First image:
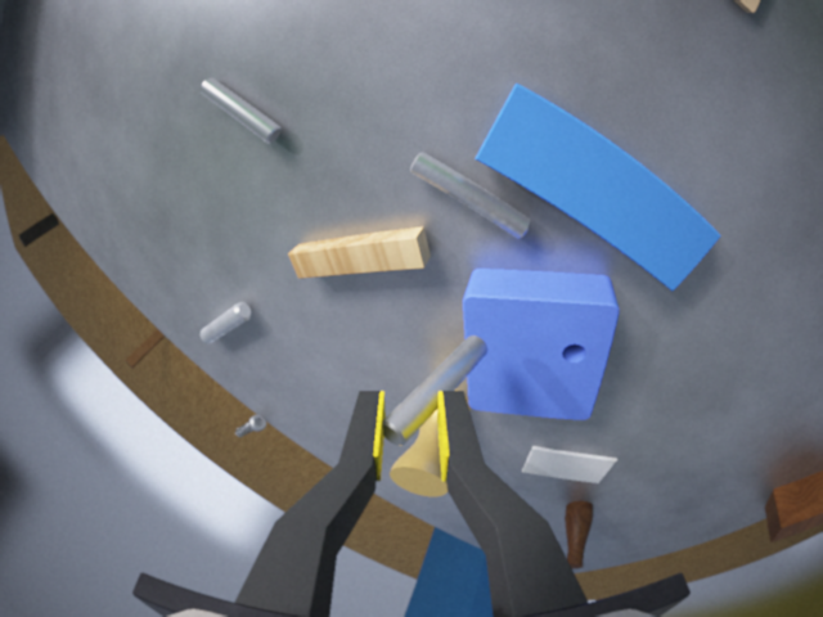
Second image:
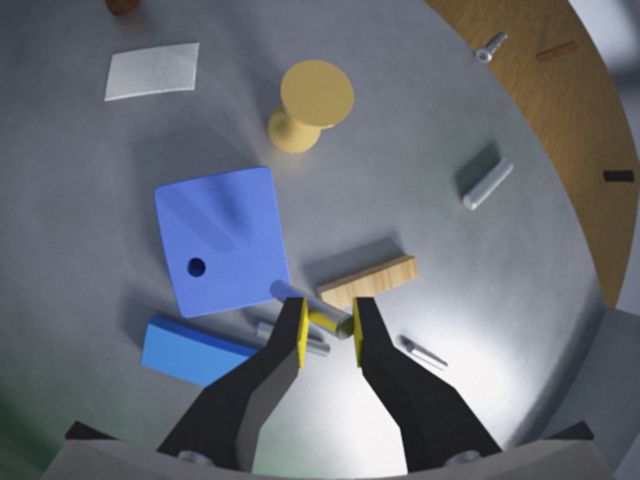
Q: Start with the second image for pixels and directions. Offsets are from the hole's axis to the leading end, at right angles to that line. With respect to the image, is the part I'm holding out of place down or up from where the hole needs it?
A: down

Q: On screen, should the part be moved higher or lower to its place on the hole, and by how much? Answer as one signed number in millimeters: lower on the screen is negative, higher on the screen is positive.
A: +8.4 mm

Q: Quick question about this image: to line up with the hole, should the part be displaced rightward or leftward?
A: It should be displaced leftward.

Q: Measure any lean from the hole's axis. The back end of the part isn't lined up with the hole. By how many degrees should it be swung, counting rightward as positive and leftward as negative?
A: -19°

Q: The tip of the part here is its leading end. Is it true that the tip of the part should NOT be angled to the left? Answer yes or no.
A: yes

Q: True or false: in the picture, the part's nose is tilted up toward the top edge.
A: True

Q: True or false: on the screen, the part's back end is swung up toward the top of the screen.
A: False

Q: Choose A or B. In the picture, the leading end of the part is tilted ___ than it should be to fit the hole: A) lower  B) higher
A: B
